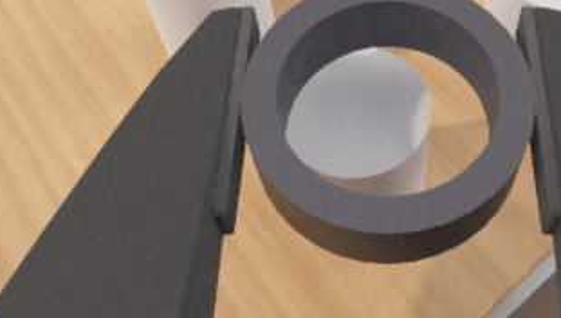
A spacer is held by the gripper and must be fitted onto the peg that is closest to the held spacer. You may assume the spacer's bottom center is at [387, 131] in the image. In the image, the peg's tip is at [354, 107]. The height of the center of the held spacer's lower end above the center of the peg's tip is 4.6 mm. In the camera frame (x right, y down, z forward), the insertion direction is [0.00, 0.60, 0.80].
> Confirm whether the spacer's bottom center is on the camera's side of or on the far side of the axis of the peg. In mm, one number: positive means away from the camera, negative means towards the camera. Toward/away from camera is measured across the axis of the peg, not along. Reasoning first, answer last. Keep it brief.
Bottom at [387, 131], peg at [354, 107]
Gap along the axis ≈ 4.6 mm
Pushed straight on, it lands at [387, 149]
Its miss has a component of 43.0 px towards the camera
Scale that way ≈ 6.72 px/mm
Offset = 43.0 / 6.72 = 6.4 mm
Final answer: -6.4
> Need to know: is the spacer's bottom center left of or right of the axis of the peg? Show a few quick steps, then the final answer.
Bottom at [387, 131], peg at [354, 107]
Gap along the axis ≈ 4.6 mm
Pushed straight on, it lands at [387, 149]
Its miss has a component of 31.8 px right
Scale that way ≈ 7.65 px/mm
Offset = 31.8 / 7.65 = 4.2 mm
Final answer: right
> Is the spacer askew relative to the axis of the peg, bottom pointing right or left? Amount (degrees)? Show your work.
Bottom at [387, 131]
10 mm back along its center line: [387, 90]
If it were straight, that would be at [387, 87]
The difference has a component of 0.2 px right
At about 8.94 px/mm, that's 0.2 / 8.94 = 0.0 mm
Its upper end leans asin(0.0 / 10) = 0° that way
Final answer: 0°
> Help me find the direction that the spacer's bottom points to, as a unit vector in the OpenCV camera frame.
[0.00, 0.57, 0.82]
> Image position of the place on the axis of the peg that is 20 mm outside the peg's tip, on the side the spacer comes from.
[347, 14]
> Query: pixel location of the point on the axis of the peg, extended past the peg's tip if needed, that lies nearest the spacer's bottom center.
[352, 88]
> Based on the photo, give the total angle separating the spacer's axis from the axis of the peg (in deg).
2°
